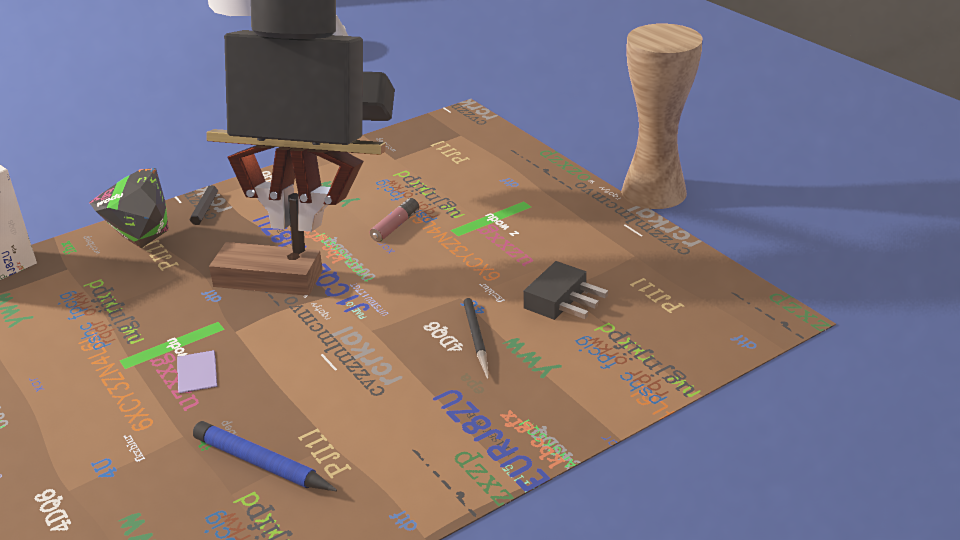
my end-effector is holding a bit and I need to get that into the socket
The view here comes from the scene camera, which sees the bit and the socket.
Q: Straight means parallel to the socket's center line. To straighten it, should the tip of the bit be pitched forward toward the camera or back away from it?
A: The tip should be pitched forward toward the camera.
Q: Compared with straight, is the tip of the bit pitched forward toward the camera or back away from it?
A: The tip is pitched back away from the camera.
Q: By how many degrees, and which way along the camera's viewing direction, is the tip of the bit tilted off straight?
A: 3.9° away from the camera
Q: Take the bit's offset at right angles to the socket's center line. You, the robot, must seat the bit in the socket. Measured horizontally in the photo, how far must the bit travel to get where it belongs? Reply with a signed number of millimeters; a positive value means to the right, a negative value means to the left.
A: -3.6 mm
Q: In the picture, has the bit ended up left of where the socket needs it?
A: No
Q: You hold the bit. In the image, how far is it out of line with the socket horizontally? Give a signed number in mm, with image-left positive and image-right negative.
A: -3.6 mm
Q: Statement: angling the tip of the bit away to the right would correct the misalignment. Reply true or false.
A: true
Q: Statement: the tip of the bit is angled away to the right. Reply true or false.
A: false
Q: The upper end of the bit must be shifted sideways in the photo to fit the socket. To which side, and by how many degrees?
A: Left, 3.3°
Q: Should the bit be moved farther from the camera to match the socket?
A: No
